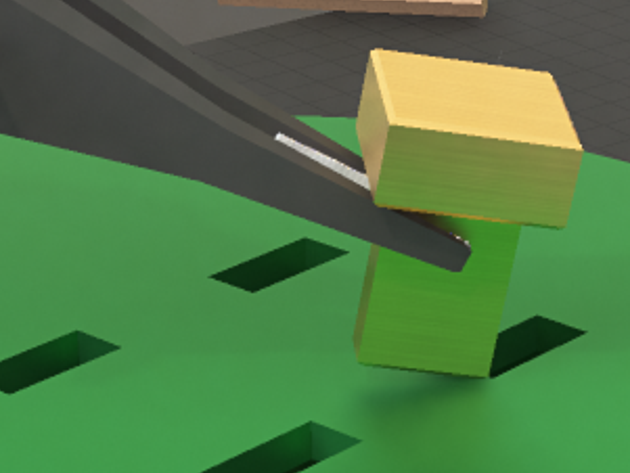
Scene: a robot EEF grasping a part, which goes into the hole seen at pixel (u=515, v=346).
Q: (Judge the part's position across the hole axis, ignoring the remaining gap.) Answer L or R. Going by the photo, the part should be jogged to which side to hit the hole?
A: R
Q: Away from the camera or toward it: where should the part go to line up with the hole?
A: Away from it
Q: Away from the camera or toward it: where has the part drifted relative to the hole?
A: Toward it
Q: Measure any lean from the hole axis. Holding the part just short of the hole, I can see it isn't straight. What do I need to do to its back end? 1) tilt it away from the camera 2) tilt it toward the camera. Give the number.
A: 1
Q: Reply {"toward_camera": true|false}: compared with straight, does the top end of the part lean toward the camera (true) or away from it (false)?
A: {"toward_camera": true}
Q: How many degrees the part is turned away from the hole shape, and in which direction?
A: 41° clockwise
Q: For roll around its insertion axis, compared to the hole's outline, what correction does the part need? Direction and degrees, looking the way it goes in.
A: Counterclockwise 41°
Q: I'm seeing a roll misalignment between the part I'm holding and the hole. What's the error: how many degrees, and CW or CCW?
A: 41° CW
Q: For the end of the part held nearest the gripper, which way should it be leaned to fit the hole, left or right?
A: left
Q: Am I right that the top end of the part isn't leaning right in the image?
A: No
